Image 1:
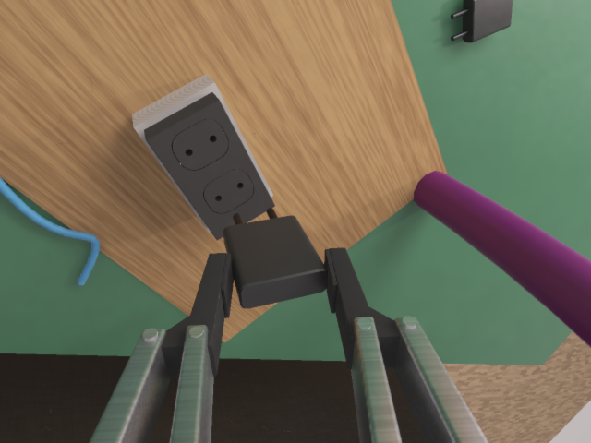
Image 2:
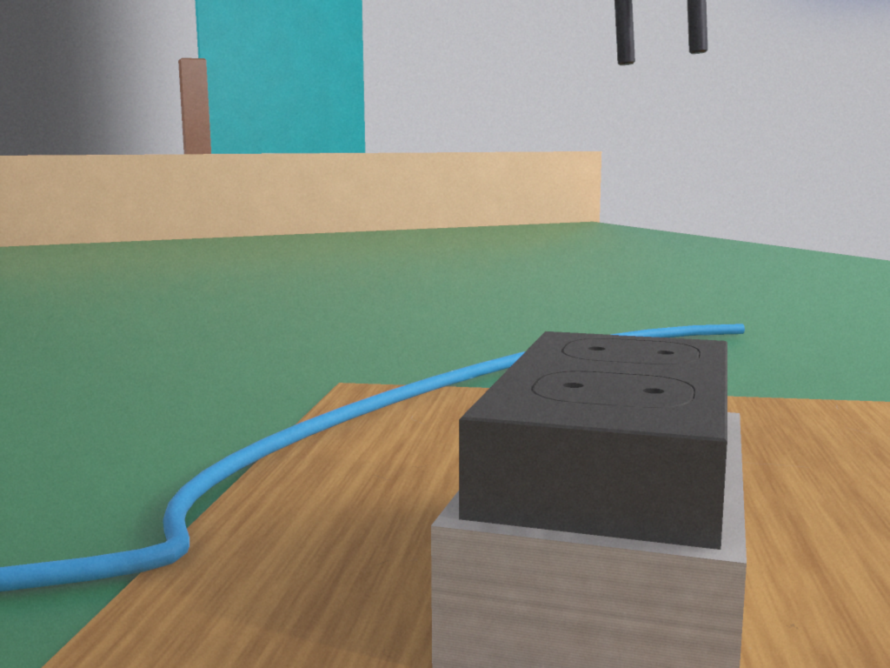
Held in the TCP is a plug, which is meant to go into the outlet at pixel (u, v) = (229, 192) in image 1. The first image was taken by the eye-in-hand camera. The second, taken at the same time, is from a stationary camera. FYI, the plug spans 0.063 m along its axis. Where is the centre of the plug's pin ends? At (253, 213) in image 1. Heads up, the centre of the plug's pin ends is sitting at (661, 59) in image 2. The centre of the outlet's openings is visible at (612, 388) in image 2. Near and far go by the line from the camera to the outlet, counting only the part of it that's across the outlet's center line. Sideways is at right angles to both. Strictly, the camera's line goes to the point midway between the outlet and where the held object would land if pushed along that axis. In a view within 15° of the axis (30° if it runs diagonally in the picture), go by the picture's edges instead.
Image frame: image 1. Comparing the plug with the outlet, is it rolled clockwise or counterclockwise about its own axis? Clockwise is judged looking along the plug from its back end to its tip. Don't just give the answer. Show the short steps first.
Across its tip, its midline runs from (232, 216) to (273, 210)
Matched to the outlet, that would run from (235, 223) to (272, 203)
So it's rolled about 22° clockwise
So: Clockwise
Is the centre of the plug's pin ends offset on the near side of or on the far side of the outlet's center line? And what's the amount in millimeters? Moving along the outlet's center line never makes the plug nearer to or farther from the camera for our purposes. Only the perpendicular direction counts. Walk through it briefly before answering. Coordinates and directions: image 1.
Image 1: tip at (253, 213), outlet at (229, 192)
Image 2: tip at (661, 59), outlet at (612, 388)
Let g be the gap along the axis, d the offset away from image 1's camera, and s the offset to the right in image 1
s ≈ 6.4 mm
In image 1 it looks 16.8 mm out along the axis: 0.49 g + 0.87 d - 0.02 s = 16.8
In image 2 it looks 80.5 mm out along the axis: 0.97 g - 0.25 d - 0.03 s = 80.5
Solving: g = 77.0 mm, d = -23.9 mm
So: Near side, 23.9 mm
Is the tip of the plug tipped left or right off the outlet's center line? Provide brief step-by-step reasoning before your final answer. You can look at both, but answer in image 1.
Tip at (253, 213)
50 mm back along its center line: (277, 270)
If it were straight, that would be at (286, 266)
The difference has a component of 9.6 px left
At about 2.25 px/mm, that's 9.6 / 2.25 = 4.3 mm
Its back end leans asin(4.3 / 50) = 5° that way, so its tip points right
So: Right
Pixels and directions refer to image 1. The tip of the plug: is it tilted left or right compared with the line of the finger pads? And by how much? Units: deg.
Left, 14 degrees
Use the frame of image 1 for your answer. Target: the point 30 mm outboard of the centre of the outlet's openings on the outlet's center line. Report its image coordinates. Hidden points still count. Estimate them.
(239, 210)
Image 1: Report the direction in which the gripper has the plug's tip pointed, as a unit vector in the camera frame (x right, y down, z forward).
[-0.28, -0.51, 0.81]
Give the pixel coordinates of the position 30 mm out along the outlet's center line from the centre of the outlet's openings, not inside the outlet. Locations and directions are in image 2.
(617, 262)
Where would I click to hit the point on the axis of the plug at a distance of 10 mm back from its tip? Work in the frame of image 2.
(659, 16)
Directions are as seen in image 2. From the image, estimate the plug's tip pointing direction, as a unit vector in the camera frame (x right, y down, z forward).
[0.08, 0.98, 0.17]
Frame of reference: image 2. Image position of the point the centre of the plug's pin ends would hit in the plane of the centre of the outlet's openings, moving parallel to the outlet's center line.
(648, 367)
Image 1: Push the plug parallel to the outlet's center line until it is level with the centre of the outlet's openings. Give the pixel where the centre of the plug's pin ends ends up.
(222, 162)
